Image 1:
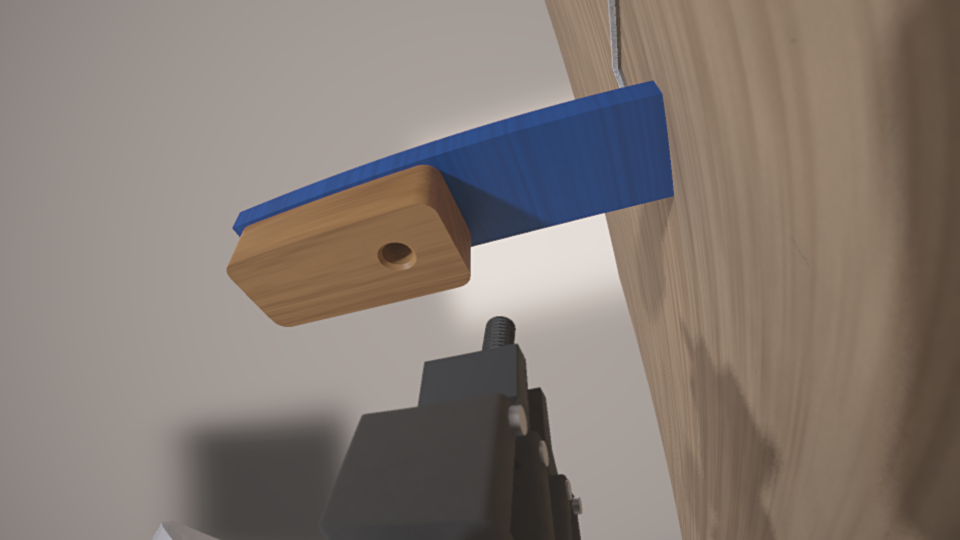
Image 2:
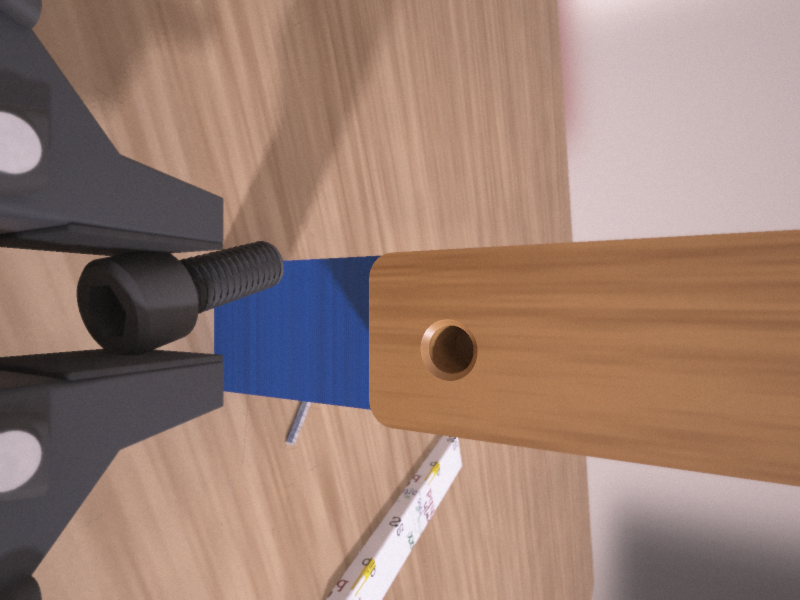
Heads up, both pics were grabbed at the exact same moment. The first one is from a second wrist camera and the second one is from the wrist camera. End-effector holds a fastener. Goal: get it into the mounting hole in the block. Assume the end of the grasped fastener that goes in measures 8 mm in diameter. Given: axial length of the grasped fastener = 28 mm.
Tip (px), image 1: (500, 327)
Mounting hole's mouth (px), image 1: (396, 256)
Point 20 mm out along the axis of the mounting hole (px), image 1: (388, 314)
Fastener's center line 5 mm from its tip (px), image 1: (499, 339)
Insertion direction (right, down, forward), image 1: [-0.01, -0.73, 0.68]
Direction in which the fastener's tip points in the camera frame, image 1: [0.11, -0.55, 0.83]
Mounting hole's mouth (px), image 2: (448, 350)
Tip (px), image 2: (266, 263)
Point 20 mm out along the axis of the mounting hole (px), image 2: (392, 361)
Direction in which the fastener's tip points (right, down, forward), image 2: [0.44, -0.27, 0.86]
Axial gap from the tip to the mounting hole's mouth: 20 mm
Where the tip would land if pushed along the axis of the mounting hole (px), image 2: (336, 270)
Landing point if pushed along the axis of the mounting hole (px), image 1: (498, 270)
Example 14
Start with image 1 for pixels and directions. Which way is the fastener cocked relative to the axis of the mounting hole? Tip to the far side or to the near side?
Far side
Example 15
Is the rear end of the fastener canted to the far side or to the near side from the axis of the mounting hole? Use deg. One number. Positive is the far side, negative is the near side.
-13
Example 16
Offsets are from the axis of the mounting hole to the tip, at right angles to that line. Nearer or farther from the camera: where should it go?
nearer
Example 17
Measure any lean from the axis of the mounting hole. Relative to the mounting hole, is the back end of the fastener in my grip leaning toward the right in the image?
No
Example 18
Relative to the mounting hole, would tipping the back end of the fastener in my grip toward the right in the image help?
Yes
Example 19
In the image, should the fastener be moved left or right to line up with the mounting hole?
Left
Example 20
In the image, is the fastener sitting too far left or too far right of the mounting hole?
Right
